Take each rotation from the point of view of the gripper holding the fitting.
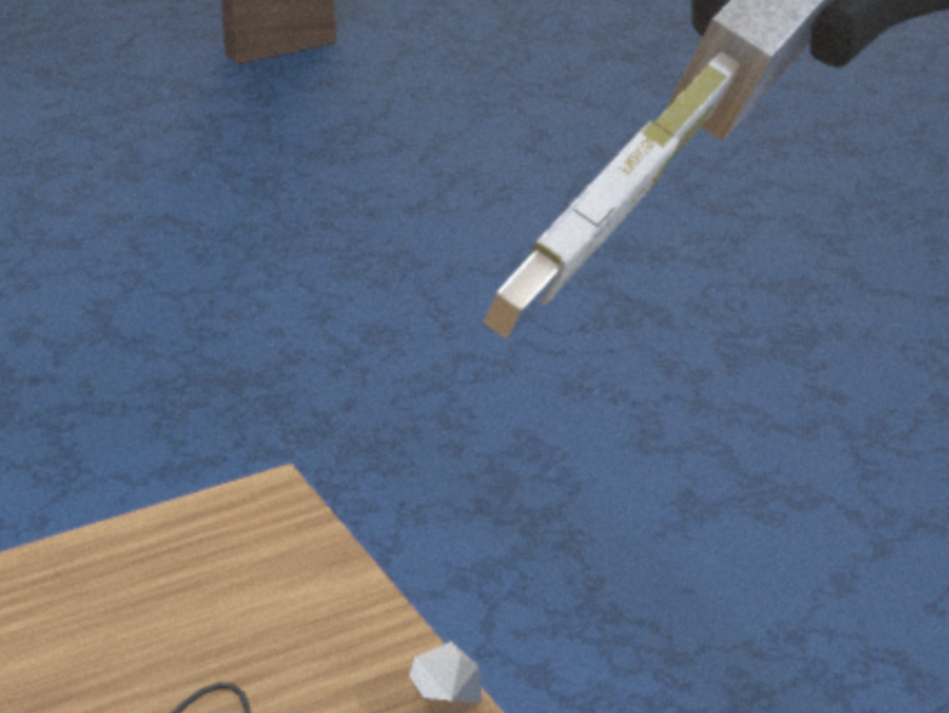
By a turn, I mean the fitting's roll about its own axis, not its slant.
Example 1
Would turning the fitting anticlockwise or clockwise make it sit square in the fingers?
Clockwise

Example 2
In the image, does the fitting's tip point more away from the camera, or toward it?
Toward
